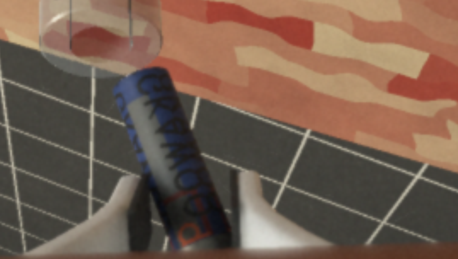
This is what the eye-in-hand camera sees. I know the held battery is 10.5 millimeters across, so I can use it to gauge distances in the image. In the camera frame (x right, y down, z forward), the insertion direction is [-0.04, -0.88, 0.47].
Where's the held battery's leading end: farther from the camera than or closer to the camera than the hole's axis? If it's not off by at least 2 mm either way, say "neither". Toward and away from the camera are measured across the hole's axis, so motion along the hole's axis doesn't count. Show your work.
Tip at (140, 80), hole at (101, 45)
Gap along the axis ≈ 6.8 mm
Pushed straight in, it lands at (139, 48)
Its miss has a component of 4.8 px farther from the camera
Scale that way ≈ 3.26 px/mm
Offset = 4.8 / 3.26 = 1.5 mm
Final answer: neither

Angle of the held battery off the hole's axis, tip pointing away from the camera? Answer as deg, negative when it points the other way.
-9

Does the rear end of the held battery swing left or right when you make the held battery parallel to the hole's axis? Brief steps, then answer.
Tip at (140, 80)
30 mm back along its center line: (200, 236)
If it were straight, that would be at (147, 237)
The difference has a component of 55.3 px right
At about 6.12 px/mm, that's 55.3 / 6.12 = 9.0 mm
Its rear end leans asin(9.0 / 30) = 17° that way, so its tip points left
Final answer: Left

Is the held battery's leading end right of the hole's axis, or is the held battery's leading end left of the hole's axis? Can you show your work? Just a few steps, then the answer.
Tip at (140, 80), hole at (101, 45)
Gap along the axis ≈ 6.8 mm
Pushed straight in, it lands at (139, 48)
Its miss has a component of 38.0 px right
Scale that way ≈ 5.6 px/mm
Offset = 38.0 / 5.6 = 6.8 mm
Final answer: Right
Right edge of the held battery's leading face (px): (167, 72)
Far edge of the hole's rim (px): (102, 63)
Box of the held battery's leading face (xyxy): [113, 65, 167, 95]
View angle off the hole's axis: 55°
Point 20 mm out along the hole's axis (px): (102, 143)
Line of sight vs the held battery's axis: 67°
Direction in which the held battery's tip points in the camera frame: [-0.33, -0.89, 0.31]
